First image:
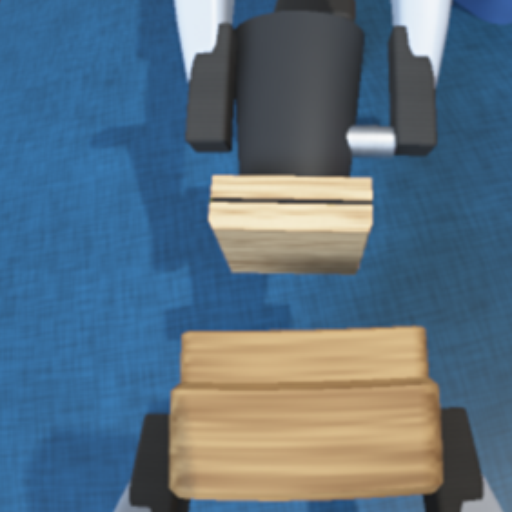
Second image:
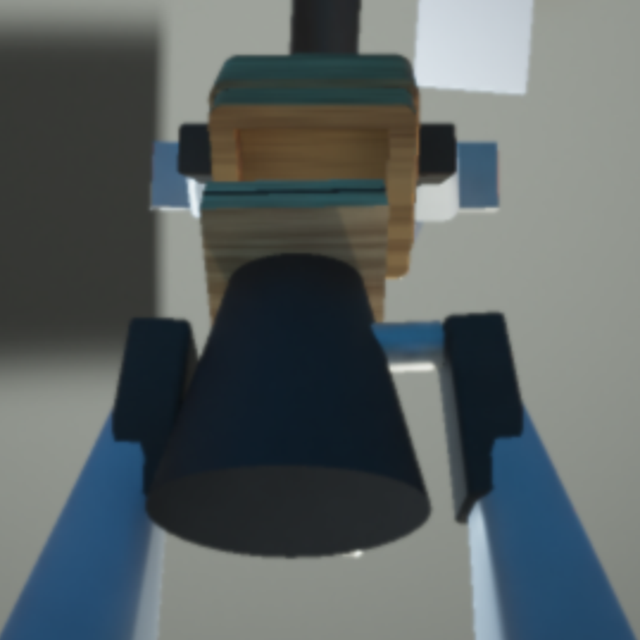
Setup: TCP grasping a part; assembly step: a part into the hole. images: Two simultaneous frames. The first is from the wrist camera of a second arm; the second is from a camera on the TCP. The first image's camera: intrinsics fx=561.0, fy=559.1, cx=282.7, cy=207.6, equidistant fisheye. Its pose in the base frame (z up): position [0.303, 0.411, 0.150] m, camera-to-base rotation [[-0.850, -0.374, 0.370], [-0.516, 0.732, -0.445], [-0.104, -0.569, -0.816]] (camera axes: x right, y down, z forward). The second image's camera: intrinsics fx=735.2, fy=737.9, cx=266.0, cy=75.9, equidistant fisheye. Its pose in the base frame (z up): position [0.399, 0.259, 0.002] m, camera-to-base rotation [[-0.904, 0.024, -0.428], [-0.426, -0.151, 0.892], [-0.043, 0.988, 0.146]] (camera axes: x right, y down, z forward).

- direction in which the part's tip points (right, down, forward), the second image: [0.05, -0.34, 0.94]
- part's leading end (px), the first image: (291, 254)
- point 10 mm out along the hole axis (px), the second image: (310, 223)
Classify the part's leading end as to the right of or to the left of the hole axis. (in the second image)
left
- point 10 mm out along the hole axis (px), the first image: (302, 299)
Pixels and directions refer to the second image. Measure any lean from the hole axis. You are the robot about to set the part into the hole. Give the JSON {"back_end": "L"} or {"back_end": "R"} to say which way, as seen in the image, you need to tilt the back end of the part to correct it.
{"back_end": "L"}
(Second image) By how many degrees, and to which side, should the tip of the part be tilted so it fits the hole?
3° to the right
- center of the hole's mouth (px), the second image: (313, 198)
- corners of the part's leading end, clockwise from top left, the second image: (211, 181), (378, 178), (373, 310), (223, 312)
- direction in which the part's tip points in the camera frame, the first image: [-0.04, 0.92, -0.39]
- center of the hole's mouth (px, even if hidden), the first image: (304, 348)
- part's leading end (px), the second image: (296, 250)
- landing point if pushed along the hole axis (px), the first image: (293, 348)
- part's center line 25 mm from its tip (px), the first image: (295, 147)
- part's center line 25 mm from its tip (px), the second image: (293, 341)
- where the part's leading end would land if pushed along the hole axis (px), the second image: (303, 196)
